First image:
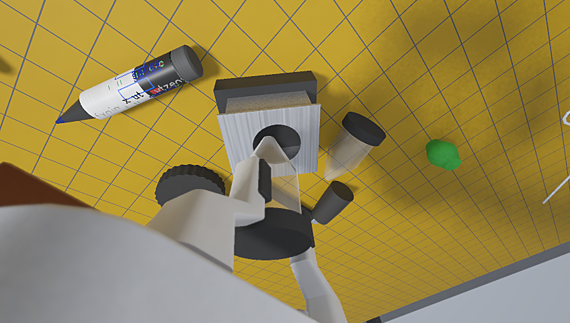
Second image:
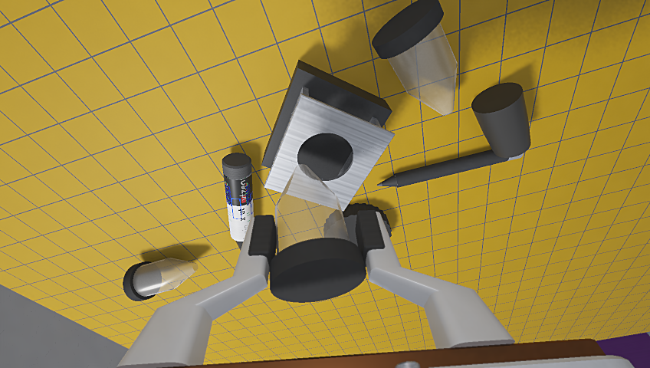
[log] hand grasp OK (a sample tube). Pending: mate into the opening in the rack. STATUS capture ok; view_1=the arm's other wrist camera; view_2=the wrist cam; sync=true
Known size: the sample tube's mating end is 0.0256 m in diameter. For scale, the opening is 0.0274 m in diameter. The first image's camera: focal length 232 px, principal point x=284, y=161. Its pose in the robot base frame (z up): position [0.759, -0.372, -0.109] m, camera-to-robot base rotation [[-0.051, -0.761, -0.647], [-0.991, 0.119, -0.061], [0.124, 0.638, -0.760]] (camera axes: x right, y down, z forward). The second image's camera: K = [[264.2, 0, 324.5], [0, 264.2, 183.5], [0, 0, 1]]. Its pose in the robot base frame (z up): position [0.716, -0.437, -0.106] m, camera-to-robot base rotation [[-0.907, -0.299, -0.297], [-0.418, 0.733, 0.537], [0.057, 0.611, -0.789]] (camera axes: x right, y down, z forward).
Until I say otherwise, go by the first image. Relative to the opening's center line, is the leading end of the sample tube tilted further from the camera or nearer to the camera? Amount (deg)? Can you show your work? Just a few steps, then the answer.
Leading end at x=268, y=140
50 mm back along its center line: x=268, y=237
If it were straight, that would be at x=279, y=224
The difference has a component of 12.9 px further from the camera
At about 1.64 px/mm, that's 12.9 / 1.64 = 7.9 mm
Its tail end leans asin(7.9 / 50) = 9° that way, so its leading end points nearer to the camera
So: nearer, 9 degrees
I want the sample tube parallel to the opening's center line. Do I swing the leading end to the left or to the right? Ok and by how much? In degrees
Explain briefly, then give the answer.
Leading end at x=268, y=140
50 mm back along its center line: x=268, y=237
If it were straight, that would be at x=279, y=224
The difference has a component of 13.3 px to the left
At about 2.86 px/mm, that's 13.3 / 2.86 = 4.7 mm
Its tail end leans asin(4.7 / 50) = 5° that way, so its leading end points to the right
So: left, 5 degrees
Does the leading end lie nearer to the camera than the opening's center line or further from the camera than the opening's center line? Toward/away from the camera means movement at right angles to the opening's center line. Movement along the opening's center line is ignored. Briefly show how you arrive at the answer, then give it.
The first image: leading end at x=268, y=140, opening at x=277, y=145
The second image: leading end at x=301, y=169, opening at x=325, y=158
Let g be the gap along the axis, d the offset away from the first image's camera, and s the offset to the right in the first image
s ≈ -4.0 mm
In the first image it looks -3.2 mm out along the axis: 0.59 g + 0.81 d + 0.02 s = -3.2
In the second image it looks -11.4 mm across the axis (right is positive): 0.88 d + 0.47 s = -11.4
Solving: g = 9.6 mm, d = -10.8 mm
So: nearer
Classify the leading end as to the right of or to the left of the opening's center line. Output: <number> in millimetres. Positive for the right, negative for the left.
-4.0
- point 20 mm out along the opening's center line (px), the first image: x=281, y=169
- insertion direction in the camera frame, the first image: [-0.12, -0.64, 0.76]
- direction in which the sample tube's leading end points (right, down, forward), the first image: [-0.04, -0.76, 0.65]
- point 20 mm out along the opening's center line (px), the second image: x=328, y=183
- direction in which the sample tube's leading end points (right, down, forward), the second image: [-0.17, -0.71, 0.68]
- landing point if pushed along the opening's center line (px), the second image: x=301, y=158
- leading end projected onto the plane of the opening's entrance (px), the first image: x=267, y=130
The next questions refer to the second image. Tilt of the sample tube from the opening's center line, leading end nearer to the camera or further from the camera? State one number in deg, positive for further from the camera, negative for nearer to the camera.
-9
